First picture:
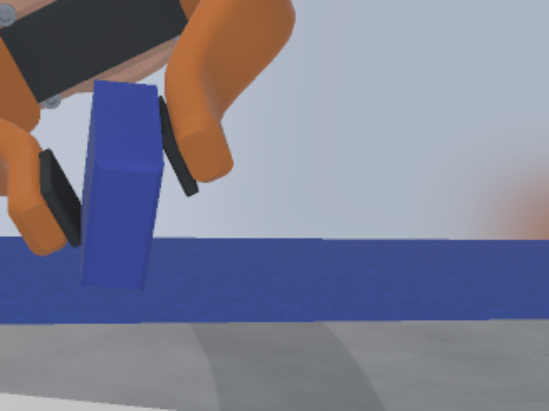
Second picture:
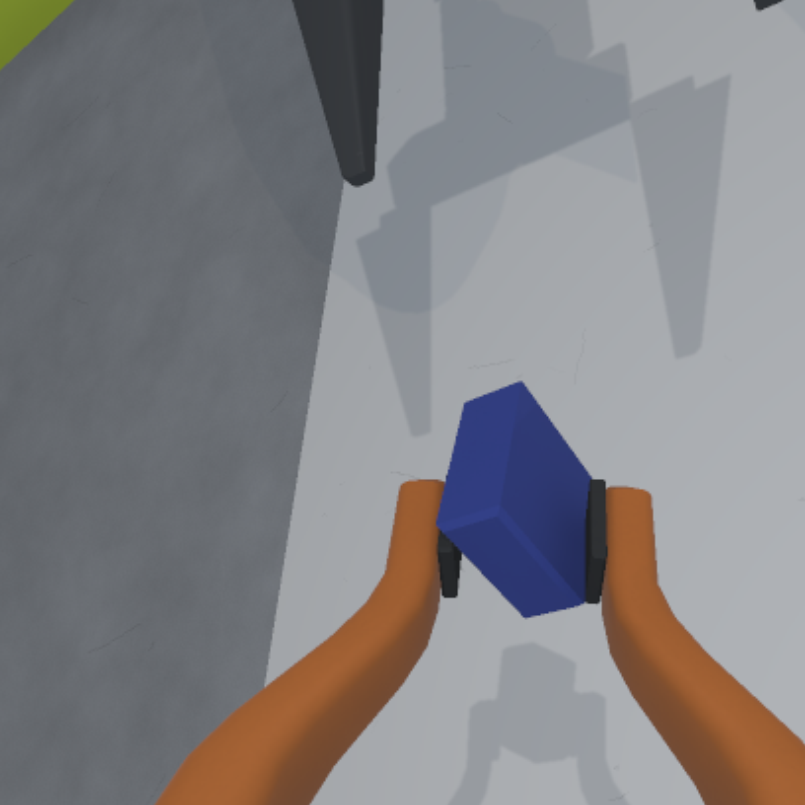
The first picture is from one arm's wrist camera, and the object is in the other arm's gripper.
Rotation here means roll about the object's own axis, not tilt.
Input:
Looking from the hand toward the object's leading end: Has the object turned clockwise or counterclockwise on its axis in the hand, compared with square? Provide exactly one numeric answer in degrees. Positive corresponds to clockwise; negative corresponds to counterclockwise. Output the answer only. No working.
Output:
-31
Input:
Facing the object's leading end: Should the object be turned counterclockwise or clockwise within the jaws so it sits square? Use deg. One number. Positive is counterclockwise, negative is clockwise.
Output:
+31
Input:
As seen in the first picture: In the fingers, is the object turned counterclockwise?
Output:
no
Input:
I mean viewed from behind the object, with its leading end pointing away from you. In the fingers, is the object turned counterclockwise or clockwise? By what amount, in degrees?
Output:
31° counterclockwise
